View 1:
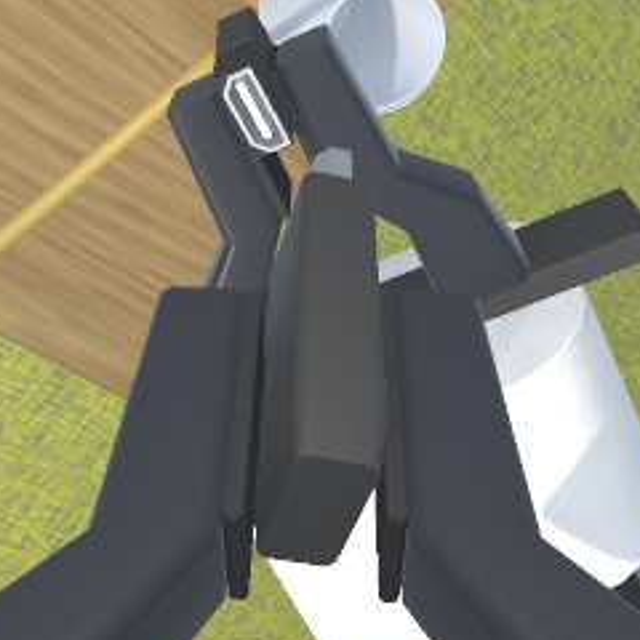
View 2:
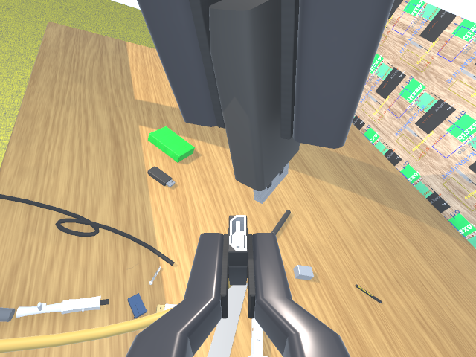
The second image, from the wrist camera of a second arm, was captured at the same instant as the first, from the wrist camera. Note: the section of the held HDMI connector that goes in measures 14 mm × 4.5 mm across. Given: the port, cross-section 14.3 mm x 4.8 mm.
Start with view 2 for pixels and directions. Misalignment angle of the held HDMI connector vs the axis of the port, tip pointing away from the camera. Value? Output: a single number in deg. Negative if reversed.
6
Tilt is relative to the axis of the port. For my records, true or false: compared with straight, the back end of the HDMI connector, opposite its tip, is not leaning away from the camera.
True
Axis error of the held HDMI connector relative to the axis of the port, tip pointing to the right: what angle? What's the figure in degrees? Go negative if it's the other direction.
7
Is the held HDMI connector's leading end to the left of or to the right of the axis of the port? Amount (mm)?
right, 10 mm
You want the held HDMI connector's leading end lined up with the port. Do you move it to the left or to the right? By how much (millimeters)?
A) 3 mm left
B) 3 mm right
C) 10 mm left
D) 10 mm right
C
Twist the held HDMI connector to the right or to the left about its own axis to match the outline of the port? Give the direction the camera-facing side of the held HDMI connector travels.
right
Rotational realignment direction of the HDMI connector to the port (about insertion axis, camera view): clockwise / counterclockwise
counterclockwise
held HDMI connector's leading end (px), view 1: [321, 185]
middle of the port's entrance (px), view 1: [254, 113]
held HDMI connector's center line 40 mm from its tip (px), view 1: [317, 441]
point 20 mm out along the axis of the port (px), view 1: [254, 178]
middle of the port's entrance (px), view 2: [238, 231]
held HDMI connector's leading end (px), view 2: [269, 185]
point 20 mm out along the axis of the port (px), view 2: [238, 194]
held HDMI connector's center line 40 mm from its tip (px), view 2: [262, 43]
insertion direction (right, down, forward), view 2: [0.00, 0.74, 0.67]
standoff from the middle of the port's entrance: 26 mm
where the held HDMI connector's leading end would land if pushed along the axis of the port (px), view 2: [263, 235]
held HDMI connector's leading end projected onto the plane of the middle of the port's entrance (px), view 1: [310, 99]
